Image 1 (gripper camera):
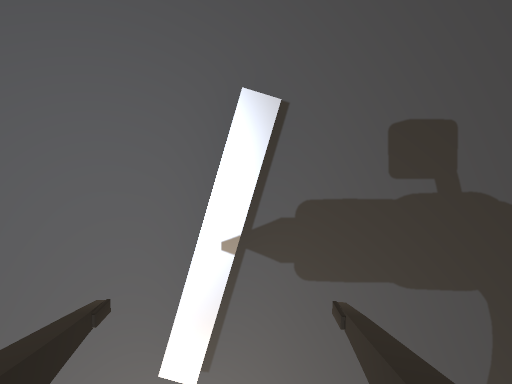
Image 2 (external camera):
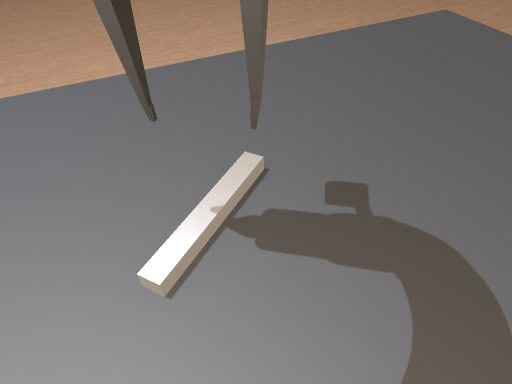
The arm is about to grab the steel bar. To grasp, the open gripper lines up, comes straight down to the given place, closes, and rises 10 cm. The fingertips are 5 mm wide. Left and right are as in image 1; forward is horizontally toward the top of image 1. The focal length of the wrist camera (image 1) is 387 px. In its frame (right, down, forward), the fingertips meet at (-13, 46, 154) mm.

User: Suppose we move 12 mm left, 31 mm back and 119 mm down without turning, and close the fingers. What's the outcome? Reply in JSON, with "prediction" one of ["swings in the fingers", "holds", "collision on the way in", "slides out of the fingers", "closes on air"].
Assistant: {"prediction": "swings in the fingers"}
